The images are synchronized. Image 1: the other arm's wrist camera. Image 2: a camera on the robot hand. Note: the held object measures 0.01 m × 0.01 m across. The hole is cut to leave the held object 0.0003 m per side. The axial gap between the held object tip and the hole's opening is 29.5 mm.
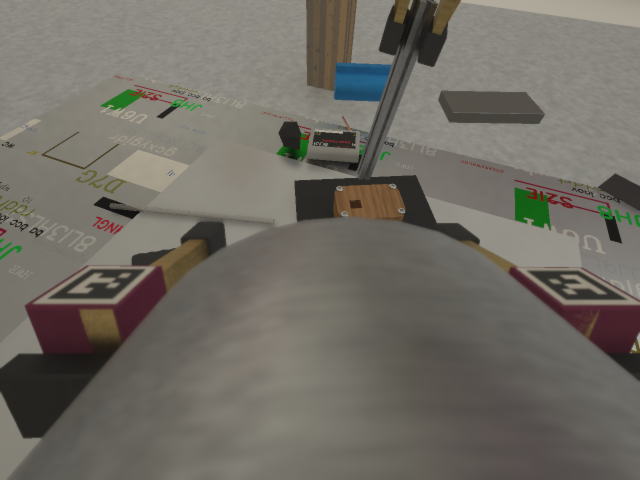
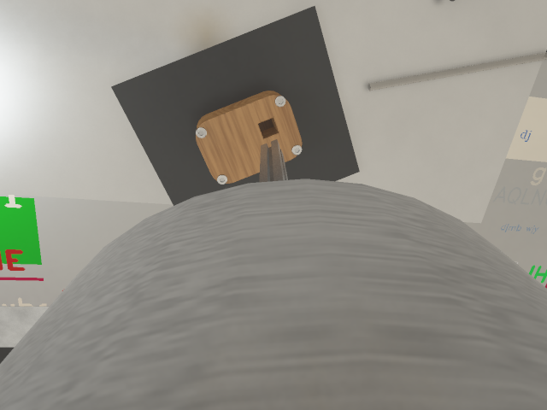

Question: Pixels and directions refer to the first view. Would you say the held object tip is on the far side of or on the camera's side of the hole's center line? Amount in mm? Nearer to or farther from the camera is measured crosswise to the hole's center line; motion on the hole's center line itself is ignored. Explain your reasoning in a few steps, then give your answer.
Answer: The first view: tip at (363, 175), hole at (355, 203)
The second view: tip at (272, 150), hole at (268, 128)
Let g be the gap along the axis, d the offset away from the first view's camera, and s the offset to the right in the first view
s ≈ 2.7 mm
In the first view it looks 25.3 mm out along the axis: 0.71 g + 0.7 d = 25.3
In the second view it looks 11.3 mm out along the axis: 0.25 g + 0.83 d - 0.49 s = 11.3
Solving: g = 29.4 mm, d = 6.4 mm
So: far side, 6.4 mm
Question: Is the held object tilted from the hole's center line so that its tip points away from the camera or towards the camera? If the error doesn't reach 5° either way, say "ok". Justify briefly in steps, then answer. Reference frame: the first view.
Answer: If it were straight, the held object would be seen about 51° from end-on
It's seen about 48° from end-on
Its tail end leans 51 - 48 = 3° towards the camera, so its tip points away from the camera
So: ok
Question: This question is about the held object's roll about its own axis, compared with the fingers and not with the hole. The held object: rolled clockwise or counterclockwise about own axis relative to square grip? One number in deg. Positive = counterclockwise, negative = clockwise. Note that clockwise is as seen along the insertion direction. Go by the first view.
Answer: 22
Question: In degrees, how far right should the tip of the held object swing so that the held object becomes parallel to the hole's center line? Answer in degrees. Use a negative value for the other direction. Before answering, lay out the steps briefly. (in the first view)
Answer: Tip at (363, 175)
50 mm back along its center line: (380, 126)
If it were straight, that would be at (372, 123)
The difference has a component of 8.9 px right
At about 1.35 px/mm, that's 8.9 / 1.35 = 6.6 mm
Its tail end leans asin(6.6 / 50) = 8° that way, so its tip points left
So: 8
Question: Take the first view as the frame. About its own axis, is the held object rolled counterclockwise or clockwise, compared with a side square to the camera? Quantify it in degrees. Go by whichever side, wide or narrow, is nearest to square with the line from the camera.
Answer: Unclear from this view: probably between 2° clockwise and 29° counterclockwise. I'd look again from closer, or from another side.
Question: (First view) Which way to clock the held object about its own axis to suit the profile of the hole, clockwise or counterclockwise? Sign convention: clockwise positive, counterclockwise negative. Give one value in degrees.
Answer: 2
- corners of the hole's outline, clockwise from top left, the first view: (349, 200), (360, 199), (362, 207), (350, 208)
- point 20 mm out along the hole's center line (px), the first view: (358, 187)
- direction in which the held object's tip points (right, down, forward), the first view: [-0.15, 0.56, 0.81]
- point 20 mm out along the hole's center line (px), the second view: (273, 135)
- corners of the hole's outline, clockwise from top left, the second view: (258, 123), (273, 117), (278, 132), (263, 138)
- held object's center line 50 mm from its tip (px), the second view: (274, 175)
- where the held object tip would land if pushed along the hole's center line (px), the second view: (265, 138)
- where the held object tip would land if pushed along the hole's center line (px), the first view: (359, 199)
